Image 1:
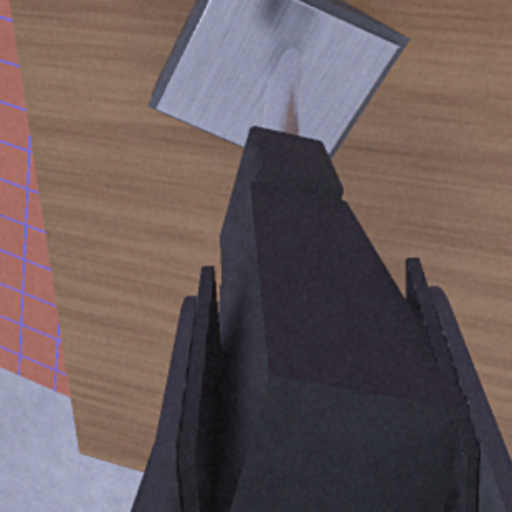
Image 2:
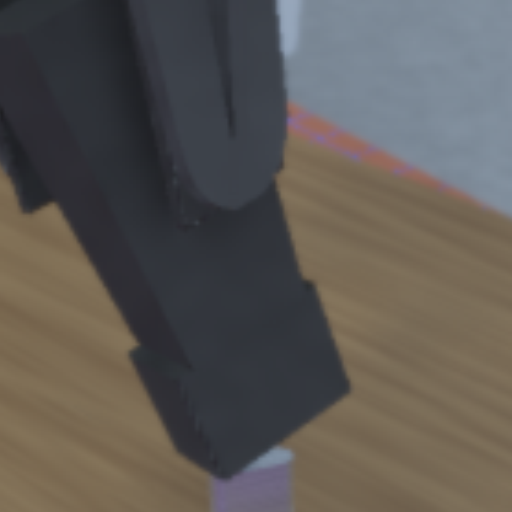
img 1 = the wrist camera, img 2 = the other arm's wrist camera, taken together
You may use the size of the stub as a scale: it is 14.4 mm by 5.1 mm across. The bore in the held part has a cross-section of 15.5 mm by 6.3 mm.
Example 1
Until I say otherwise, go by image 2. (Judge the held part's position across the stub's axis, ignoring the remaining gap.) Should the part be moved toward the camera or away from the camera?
toward the camera

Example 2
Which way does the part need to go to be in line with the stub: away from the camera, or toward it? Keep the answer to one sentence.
It needs to go toward the camera.

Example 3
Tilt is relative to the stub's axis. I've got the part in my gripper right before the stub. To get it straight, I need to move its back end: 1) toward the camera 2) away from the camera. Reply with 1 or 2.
2

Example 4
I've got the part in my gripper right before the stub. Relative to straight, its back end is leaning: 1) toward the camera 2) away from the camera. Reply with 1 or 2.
1

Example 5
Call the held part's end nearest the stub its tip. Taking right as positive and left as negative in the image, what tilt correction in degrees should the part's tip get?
-18°

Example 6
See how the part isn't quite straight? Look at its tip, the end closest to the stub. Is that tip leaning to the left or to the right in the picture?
Right

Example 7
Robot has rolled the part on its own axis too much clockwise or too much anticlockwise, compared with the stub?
anticlockwise

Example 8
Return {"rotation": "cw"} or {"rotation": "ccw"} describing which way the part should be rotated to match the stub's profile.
{"rotation": "cw"}

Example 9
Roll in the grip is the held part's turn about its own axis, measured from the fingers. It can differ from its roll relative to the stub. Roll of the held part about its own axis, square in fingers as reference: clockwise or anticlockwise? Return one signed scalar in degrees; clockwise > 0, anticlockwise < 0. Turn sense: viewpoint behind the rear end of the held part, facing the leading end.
18
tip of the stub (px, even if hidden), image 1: (277, 159)
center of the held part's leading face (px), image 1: (271, 190)
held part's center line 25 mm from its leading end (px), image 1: (288, 266)
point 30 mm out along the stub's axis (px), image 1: (267, 284)
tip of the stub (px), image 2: (250, 462)
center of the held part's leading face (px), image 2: (262, 421)
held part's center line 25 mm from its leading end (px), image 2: (202, 279)
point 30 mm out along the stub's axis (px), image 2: (242, 275)
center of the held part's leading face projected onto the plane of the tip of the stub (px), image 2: (264, 458)
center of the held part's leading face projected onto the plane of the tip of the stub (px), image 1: (273, 167)

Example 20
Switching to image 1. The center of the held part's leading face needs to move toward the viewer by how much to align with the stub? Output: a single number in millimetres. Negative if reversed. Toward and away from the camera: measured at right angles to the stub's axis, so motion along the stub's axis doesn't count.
2.4
